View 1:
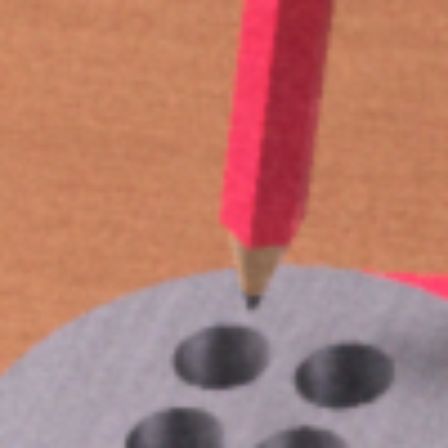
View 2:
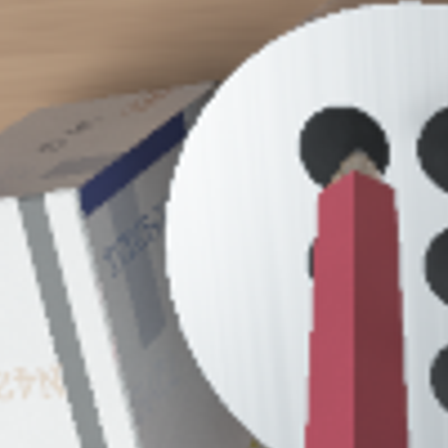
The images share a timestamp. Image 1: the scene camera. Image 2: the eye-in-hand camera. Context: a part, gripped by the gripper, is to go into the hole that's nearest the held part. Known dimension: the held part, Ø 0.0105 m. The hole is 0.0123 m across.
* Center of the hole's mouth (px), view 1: [222, 356]
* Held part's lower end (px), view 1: [251, 308]
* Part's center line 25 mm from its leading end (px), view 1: [267, 177]
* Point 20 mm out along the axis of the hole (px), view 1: [204, 230]
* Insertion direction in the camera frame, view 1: [0.04, 0.80, 0.59]
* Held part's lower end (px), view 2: [358, 151]
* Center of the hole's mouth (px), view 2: [343, 150]
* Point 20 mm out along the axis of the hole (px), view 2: [301, 196]
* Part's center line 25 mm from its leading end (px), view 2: [358, 239]
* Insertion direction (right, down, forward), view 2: [0.25, -0.27, 0.93]
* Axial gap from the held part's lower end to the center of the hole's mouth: 6.9 mm
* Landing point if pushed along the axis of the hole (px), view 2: [371, 136]
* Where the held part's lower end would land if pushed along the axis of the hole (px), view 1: [257, 351]
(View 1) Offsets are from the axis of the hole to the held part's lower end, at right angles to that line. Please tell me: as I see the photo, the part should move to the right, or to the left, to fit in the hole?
To the left
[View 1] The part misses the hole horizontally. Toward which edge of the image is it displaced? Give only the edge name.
right
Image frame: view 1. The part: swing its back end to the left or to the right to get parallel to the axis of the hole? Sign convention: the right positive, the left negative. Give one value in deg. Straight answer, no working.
-9
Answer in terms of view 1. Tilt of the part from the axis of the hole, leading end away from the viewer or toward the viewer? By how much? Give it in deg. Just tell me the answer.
13 degrees away
